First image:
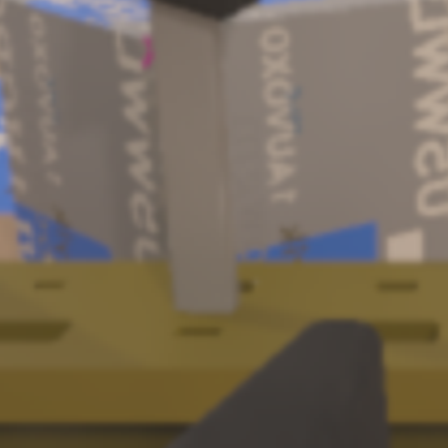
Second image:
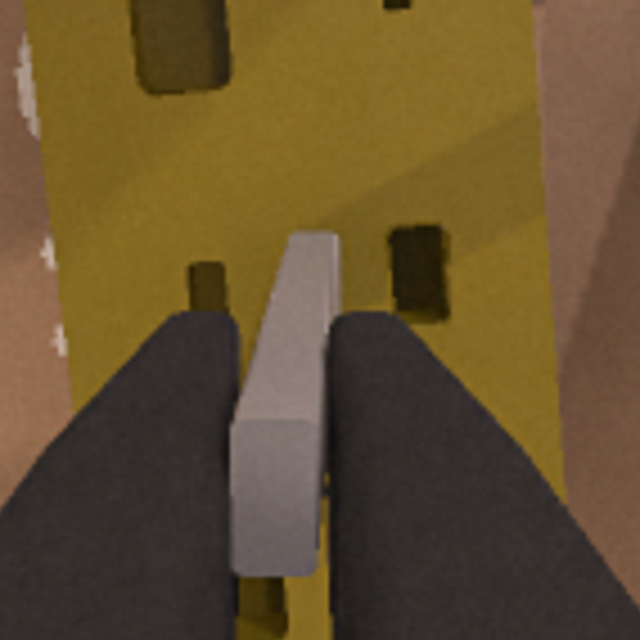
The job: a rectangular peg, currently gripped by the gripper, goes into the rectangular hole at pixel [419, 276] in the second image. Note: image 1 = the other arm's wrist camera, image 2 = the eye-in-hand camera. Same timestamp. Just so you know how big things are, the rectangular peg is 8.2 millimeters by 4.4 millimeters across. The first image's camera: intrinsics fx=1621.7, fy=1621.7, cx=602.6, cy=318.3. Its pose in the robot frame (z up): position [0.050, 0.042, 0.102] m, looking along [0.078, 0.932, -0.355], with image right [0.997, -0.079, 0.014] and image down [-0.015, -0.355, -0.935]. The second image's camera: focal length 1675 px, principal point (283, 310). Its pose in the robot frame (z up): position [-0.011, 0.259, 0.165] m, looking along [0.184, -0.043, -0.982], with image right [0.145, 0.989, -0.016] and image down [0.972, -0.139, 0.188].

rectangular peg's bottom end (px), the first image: (207, 305)
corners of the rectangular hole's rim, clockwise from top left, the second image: (387, 229), (443, 224), (451, 323), (395, 328)
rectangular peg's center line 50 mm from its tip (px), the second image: (284, 438)
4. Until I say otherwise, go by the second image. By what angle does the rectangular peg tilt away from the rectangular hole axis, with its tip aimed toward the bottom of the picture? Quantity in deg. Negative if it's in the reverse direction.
-1
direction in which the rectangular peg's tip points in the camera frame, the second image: [0.05, -0.20, 0.98]
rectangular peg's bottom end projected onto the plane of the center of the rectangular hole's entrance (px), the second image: (313, 279)
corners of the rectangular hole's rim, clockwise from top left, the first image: (197, 279), (257, 280), (251, 291), (190, 291)
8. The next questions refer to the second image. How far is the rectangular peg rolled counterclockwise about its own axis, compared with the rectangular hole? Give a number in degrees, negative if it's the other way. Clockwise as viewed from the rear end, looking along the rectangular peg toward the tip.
-5
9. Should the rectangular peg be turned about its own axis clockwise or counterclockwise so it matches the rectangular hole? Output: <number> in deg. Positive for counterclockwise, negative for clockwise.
5
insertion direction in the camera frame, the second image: [0.02, -0.19, 0.98]
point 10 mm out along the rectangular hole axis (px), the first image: (219, 218)
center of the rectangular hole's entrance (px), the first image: (224, 285)
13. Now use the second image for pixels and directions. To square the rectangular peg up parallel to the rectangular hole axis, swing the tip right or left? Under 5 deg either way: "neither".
neither
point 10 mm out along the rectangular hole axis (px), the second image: (427, 297)
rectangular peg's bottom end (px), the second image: (313, 279)
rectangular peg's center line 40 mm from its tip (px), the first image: (184, 17)
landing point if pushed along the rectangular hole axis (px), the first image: (207, 307)
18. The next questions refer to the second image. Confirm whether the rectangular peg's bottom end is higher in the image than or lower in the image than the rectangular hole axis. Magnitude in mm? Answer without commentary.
lower, 0.3 mm
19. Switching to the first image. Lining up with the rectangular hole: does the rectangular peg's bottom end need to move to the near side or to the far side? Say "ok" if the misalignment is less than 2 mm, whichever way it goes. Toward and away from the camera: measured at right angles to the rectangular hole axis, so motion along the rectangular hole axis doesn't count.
far side
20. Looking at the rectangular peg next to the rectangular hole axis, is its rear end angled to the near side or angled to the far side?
near side
